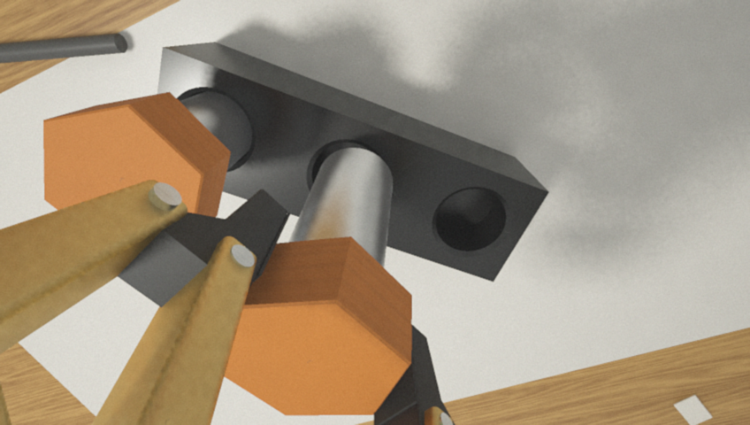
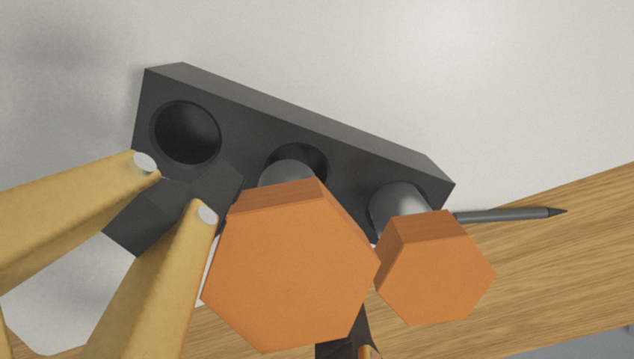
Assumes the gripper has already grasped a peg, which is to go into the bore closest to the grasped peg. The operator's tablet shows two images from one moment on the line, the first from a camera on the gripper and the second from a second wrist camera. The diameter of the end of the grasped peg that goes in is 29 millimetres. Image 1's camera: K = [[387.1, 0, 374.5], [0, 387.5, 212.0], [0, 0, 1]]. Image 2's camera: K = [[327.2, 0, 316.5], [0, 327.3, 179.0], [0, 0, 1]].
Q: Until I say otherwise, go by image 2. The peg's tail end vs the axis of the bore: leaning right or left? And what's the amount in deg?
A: 3° right
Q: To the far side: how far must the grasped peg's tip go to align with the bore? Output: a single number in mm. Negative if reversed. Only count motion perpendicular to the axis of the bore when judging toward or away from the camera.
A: -4
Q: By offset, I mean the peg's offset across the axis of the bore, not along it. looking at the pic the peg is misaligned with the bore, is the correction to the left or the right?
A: to the right
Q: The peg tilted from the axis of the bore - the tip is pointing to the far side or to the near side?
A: far side
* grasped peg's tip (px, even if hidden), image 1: [356, 179]
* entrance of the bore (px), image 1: [347, 179]
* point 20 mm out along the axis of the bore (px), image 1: [342, 199]
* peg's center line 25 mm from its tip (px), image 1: [346, 216]
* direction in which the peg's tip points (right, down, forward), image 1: [0.09, -0.56, 0.82]
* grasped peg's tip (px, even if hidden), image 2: [288, 187]
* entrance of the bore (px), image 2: [297, 174]
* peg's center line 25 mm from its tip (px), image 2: [288, 204]
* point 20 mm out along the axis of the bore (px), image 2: [296, 191]
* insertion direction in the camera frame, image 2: [-0.03, -0.39, 0.92]
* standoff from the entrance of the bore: 8 mm
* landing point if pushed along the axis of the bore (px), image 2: [289, 180]
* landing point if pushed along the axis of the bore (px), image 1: [357, 172]
